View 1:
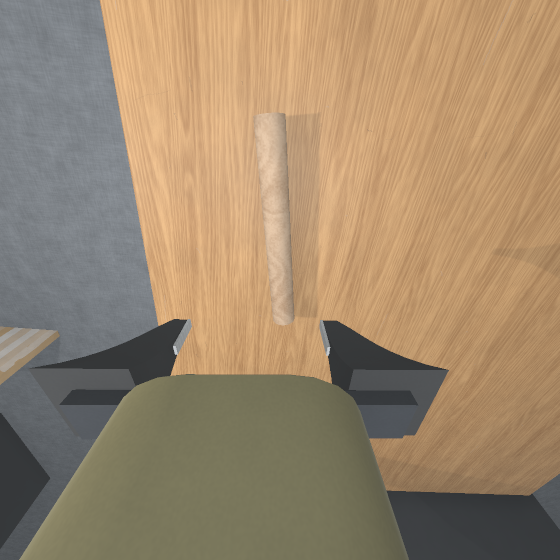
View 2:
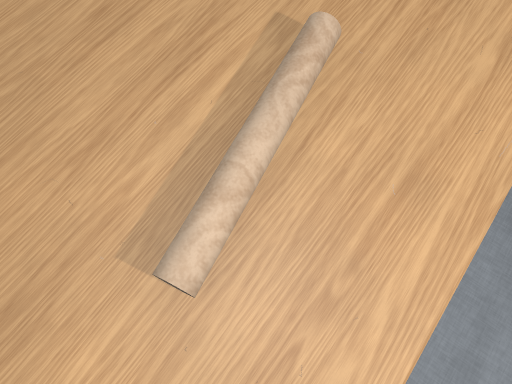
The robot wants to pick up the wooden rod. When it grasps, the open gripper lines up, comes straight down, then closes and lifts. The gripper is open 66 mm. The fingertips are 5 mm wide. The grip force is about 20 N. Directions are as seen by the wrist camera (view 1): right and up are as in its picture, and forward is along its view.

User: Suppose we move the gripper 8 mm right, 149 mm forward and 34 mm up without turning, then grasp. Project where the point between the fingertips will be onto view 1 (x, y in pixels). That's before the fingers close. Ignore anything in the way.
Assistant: [276, 269]

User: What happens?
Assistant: It's held firmly, and lifts cleanly.

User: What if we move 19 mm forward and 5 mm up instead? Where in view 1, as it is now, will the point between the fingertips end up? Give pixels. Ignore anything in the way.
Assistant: [259, 309]

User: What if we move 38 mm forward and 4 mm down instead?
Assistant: [261, 317]

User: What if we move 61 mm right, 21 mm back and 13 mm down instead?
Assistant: [394, 363]

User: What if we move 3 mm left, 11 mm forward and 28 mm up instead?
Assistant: [252, 269]
